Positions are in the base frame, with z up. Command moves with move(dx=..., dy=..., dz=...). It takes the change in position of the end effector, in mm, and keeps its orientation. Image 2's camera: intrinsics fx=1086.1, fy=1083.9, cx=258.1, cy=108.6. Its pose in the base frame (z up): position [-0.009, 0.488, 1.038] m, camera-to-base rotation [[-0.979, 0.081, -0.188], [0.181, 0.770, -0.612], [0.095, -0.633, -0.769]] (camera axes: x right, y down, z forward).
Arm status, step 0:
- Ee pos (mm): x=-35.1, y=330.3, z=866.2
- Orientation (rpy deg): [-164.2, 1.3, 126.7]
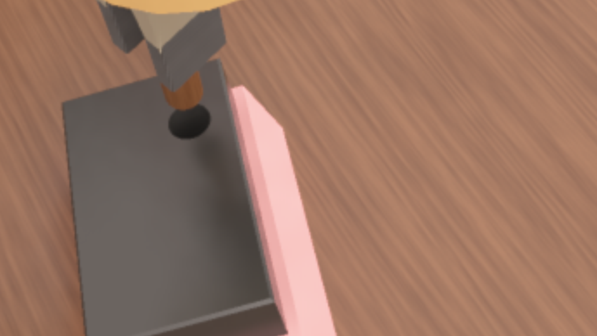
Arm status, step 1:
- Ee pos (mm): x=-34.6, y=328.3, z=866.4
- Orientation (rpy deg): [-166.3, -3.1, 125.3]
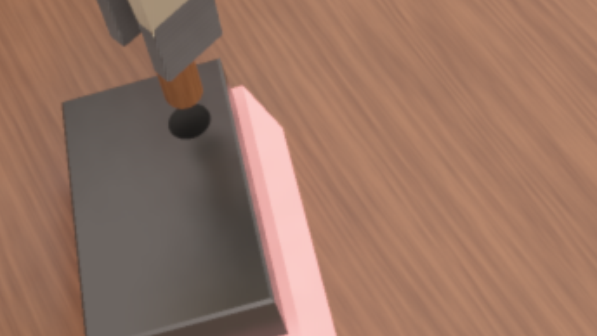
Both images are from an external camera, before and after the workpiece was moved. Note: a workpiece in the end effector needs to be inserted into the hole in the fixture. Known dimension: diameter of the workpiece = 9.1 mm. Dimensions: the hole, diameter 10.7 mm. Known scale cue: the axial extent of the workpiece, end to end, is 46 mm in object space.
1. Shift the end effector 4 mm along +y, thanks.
move(dx=0.0, dy=4.0, dz=0.0)

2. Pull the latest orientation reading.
[-166.3, -3.1, 125.3]
